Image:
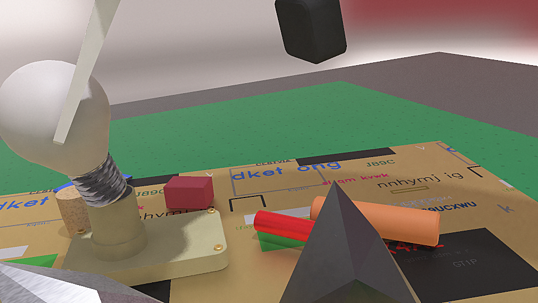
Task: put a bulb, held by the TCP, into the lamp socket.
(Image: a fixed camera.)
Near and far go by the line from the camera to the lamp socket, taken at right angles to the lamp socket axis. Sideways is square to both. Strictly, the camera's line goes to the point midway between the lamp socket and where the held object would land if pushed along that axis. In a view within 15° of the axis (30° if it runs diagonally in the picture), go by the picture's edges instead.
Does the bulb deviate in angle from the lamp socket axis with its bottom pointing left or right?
Right

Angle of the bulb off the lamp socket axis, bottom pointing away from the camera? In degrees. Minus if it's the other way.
+14

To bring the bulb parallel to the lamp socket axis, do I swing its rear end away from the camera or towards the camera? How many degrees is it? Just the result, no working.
Away, 14°

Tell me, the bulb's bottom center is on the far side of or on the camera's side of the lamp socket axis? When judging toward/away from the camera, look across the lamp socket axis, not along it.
Camera's side

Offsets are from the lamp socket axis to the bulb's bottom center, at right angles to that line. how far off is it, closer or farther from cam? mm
closer, 12 mm

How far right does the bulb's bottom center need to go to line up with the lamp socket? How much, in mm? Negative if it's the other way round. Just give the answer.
+1
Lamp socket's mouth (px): (110, 193)
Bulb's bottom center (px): (107, 192)
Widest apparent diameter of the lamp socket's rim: 46 px
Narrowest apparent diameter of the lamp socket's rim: 17 px
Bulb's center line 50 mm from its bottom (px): (63, 125)
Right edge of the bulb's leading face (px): (126, 183)
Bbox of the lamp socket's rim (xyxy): [87, 184, 132, 203]
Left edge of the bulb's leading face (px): (88, 201)
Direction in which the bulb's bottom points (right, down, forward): [0.24, 0.75, 0.62]
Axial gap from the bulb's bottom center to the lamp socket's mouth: 6 mm
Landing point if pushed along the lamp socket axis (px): (109, 201)
